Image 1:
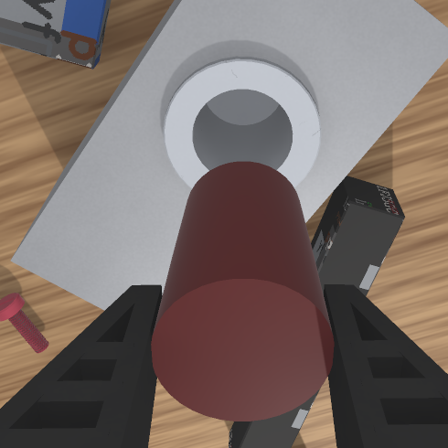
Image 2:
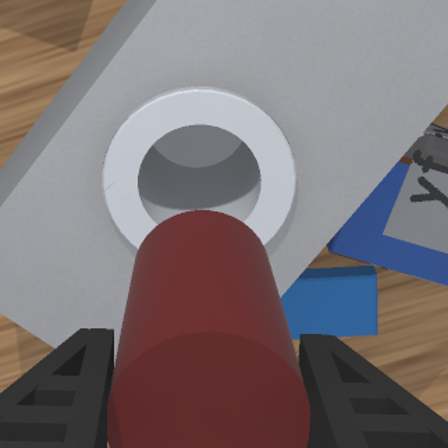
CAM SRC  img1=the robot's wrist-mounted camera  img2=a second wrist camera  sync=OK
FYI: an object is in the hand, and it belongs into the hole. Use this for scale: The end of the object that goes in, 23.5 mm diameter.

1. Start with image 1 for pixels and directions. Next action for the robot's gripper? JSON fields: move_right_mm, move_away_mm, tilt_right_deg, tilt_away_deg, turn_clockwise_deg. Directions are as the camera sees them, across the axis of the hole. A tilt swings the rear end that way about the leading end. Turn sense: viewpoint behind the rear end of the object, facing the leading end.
{"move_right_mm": -0.3, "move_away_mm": -0.1, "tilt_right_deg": 0, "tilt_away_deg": 0, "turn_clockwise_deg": 0}
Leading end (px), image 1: x=243, y=213
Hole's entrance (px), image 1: x=242, y=137
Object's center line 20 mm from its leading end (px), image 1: x=243, y=273
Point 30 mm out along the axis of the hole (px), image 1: x=242, y=194
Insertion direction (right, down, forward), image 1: [-0.03, -0.45, 0.89]
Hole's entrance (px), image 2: x=199, y=183
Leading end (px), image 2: x=201, y=273
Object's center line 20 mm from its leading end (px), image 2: x=204, y=339
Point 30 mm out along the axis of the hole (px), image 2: x=202, y=251
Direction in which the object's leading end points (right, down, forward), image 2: [0.00, -0.27, 0.96]
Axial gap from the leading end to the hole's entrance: 37.7 mm
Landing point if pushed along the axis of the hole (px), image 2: x=198, y=182
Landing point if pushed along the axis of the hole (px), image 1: x=243, y=137
